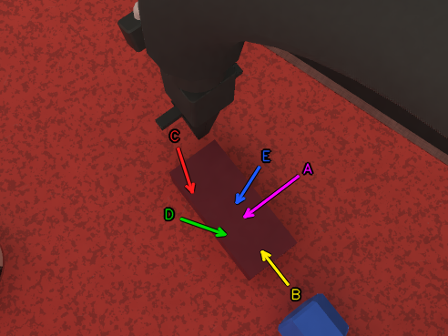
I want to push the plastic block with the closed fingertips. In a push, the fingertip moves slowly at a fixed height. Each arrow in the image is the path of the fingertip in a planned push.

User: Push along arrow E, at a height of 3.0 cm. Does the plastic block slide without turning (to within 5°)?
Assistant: Yes.
